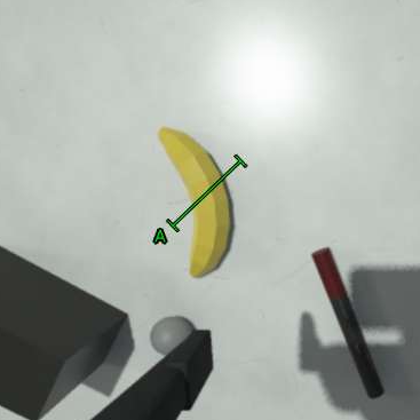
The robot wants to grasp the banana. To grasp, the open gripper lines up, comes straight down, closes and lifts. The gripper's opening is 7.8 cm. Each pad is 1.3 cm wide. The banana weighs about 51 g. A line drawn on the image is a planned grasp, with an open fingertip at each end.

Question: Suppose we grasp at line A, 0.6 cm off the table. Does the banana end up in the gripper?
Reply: Yes
